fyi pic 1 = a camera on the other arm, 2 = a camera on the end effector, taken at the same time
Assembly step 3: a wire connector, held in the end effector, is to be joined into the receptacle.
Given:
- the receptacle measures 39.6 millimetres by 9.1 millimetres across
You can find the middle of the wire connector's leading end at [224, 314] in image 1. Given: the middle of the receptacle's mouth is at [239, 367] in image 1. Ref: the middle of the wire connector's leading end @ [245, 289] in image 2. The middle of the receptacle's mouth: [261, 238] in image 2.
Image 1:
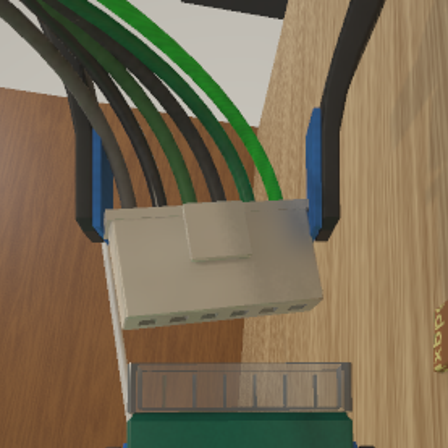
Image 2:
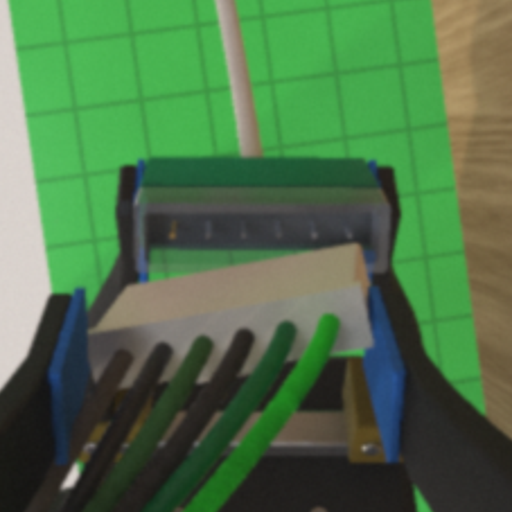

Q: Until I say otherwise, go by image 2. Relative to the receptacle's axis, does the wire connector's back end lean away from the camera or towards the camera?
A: towards

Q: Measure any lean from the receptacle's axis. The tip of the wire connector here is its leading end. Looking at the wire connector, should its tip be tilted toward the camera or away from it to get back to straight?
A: toward

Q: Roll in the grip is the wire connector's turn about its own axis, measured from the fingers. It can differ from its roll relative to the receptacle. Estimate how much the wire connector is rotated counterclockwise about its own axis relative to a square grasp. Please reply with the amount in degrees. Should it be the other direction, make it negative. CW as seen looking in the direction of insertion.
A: 14

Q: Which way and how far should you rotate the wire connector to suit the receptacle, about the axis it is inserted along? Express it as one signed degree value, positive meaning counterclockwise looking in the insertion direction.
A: -15°

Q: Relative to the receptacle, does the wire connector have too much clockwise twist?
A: No.

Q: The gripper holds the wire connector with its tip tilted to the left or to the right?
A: The tip is tilted to the right.

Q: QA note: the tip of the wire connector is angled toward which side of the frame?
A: Right

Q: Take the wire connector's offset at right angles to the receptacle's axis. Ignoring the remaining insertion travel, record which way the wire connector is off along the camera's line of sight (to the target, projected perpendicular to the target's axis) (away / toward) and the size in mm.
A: Away, 5 mm

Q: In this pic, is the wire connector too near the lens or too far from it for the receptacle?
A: Too far

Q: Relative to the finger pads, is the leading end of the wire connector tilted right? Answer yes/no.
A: yes
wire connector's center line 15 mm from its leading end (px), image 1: [211, 241]
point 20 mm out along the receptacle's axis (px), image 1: [239, 269]
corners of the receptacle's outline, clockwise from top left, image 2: [143, 212], [380, 213], [378, 264], [144, 263]
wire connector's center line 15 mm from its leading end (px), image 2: [230, 325]
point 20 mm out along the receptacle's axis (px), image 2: [266, 284]
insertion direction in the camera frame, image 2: [0.00, -0.30, 0.95]
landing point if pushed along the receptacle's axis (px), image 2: [244, 267]
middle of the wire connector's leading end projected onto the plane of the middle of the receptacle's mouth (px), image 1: [224, 363]

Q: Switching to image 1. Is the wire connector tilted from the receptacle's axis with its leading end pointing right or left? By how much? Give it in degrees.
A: 9° right
